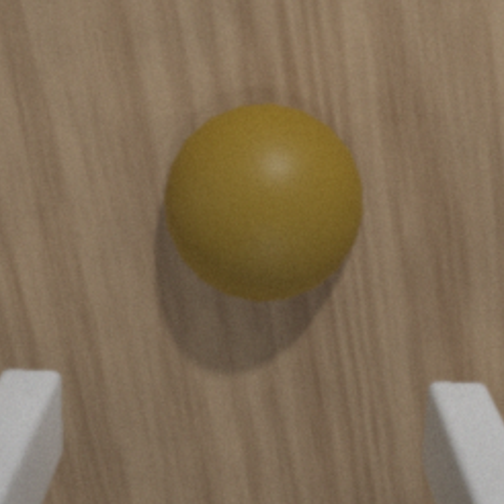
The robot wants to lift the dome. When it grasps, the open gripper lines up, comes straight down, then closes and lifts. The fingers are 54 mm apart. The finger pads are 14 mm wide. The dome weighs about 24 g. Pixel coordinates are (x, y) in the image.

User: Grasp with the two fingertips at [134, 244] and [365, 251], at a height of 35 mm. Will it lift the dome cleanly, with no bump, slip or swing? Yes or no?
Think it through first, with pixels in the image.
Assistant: Way in: clear.
Between the pads: nothing. They close 8 mm short of it.
Answer: No
